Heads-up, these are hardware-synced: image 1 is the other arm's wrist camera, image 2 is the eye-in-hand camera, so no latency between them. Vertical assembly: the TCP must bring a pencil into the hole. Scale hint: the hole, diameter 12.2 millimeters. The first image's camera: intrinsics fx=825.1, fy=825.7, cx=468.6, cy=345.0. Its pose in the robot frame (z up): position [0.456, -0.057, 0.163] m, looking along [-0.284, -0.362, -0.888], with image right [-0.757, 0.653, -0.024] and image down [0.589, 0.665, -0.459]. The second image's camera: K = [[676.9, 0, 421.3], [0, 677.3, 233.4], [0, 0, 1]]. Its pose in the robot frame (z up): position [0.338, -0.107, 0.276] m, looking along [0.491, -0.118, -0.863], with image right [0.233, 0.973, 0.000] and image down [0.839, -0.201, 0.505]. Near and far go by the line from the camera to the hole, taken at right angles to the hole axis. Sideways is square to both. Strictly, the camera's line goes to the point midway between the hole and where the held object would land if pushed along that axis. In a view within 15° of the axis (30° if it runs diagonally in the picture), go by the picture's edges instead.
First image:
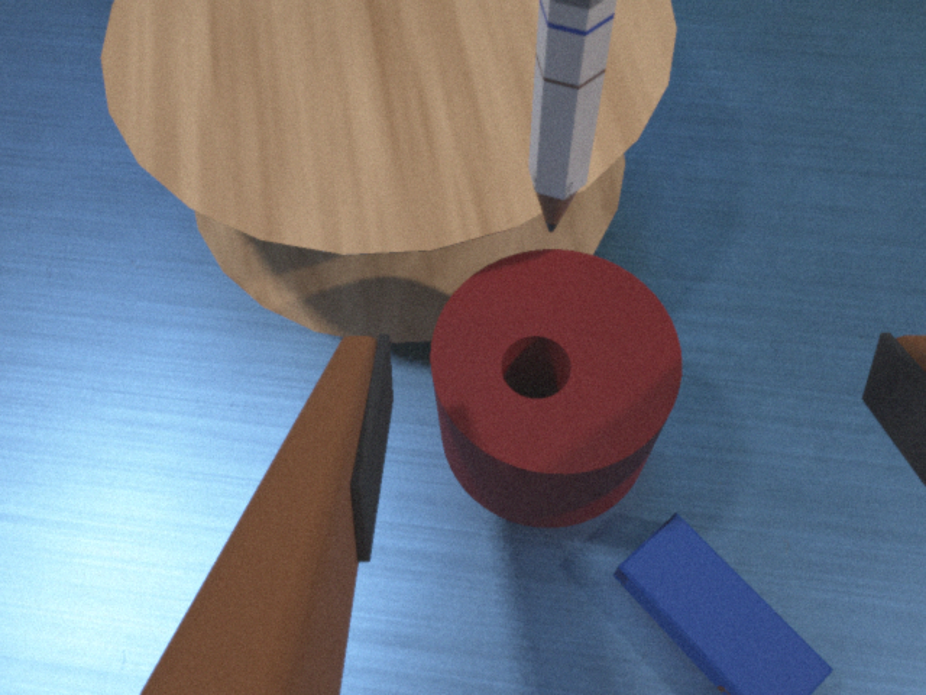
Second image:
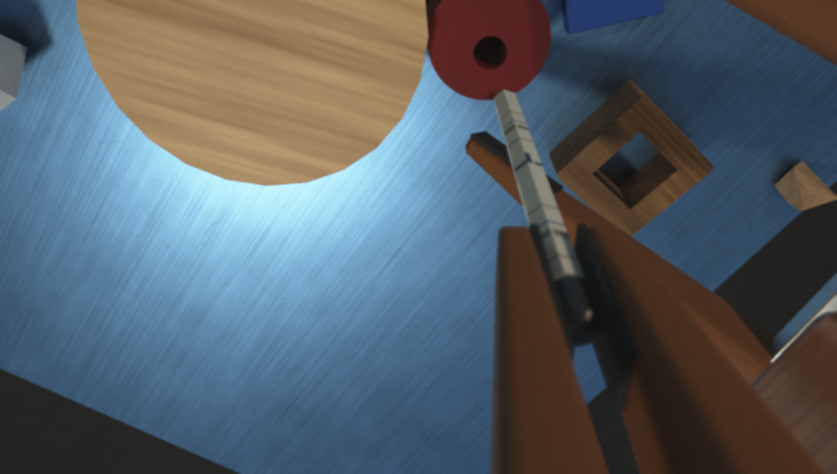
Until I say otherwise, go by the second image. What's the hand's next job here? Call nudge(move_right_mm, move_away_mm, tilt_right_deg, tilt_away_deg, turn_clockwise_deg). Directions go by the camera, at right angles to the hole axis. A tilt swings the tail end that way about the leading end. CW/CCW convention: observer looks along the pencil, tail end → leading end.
nudge(0.1, 0.1, 0, 0, 0)
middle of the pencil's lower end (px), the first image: [551, 230]
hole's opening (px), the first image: [536, 366]
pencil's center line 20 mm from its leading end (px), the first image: [563, 123]
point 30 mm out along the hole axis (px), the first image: [546, 274]
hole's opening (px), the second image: [490, 53]
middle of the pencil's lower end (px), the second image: [501, 89]
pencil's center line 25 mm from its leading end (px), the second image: [510, 118]
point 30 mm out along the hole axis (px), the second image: [498, 78]
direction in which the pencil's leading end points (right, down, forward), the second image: [0.00, -0.50, 0.86]
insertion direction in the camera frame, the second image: [0.00, -0.50, 0.86]
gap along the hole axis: 4.1 cm
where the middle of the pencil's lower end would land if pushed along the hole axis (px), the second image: [489, 52]
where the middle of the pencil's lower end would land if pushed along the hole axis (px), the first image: [536, 366]
